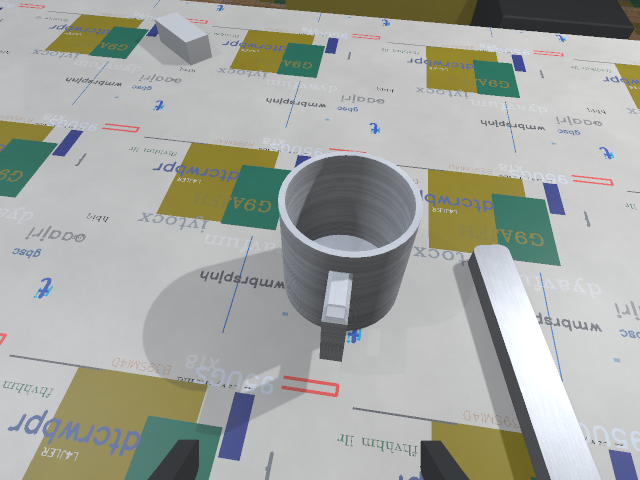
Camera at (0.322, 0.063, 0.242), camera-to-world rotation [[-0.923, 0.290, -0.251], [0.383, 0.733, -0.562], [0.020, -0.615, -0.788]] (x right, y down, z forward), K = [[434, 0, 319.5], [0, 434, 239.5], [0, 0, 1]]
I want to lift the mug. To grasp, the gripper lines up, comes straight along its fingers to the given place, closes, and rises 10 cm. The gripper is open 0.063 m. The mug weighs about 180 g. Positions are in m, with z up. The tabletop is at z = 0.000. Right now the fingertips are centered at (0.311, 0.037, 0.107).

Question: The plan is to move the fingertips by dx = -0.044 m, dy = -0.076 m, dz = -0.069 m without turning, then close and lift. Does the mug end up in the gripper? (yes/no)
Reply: yes

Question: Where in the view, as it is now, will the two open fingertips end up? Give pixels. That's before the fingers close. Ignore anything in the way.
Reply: (274, 304) and (392, 305)

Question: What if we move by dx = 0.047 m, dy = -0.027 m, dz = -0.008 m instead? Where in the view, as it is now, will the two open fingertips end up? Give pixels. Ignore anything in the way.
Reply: (28, 432) and (235, 433)

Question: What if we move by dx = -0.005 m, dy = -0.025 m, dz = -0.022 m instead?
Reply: (209, 391) and (385, 392)
